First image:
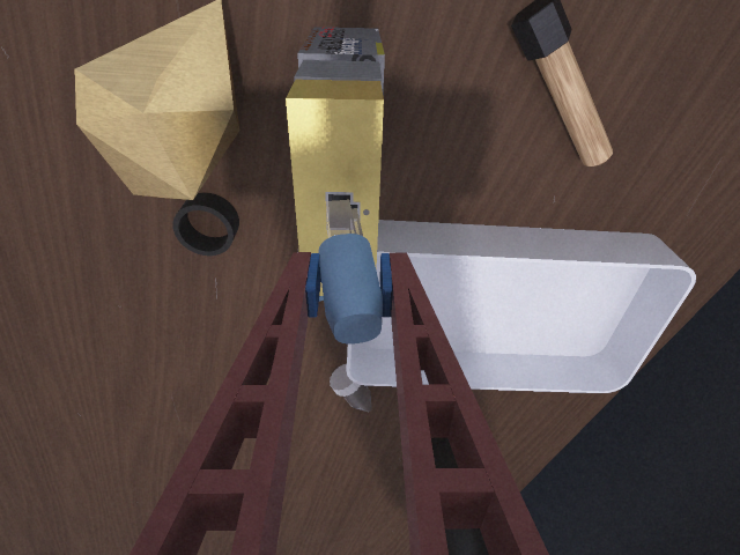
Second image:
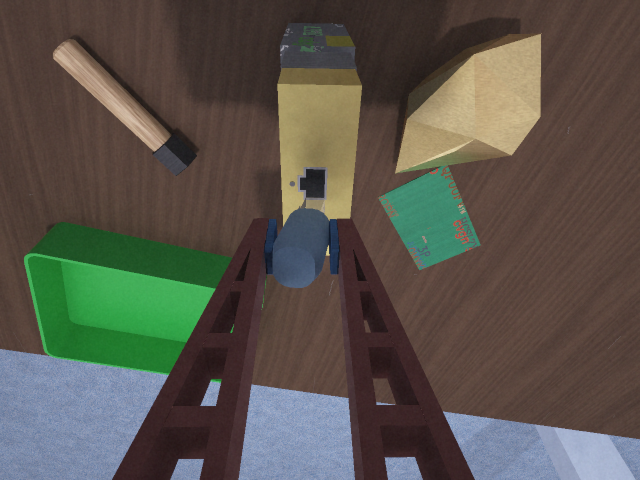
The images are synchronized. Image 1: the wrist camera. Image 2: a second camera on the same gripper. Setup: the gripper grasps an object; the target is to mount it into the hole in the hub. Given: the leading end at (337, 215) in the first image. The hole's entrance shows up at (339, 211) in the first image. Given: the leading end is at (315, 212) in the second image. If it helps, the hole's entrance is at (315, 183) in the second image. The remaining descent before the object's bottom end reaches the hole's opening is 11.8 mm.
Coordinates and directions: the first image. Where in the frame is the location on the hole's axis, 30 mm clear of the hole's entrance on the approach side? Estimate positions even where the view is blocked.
(335, 266)

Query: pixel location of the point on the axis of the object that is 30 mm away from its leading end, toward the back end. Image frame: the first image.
(352, 296)

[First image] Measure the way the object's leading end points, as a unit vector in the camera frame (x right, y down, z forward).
[-0.16, -0.74, 0.65]

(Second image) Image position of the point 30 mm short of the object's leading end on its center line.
(300, 251)

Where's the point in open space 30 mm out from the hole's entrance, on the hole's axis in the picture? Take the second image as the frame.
(316, 231)

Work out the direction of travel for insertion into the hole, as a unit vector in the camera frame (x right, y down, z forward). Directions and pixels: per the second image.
[-0.01, -0.60, 0.80]

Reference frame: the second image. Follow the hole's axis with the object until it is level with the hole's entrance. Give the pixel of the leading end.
(315, 195)

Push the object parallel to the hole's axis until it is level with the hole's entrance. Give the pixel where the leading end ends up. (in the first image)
(339, 197)

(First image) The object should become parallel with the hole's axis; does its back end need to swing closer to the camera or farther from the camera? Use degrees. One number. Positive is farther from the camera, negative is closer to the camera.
-11

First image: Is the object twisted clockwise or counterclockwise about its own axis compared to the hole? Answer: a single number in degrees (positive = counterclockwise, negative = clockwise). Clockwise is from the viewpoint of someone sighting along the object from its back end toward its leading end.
1

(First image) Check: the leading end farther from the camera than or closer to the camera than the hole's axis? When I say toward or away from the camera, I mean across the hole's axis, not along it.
Closer
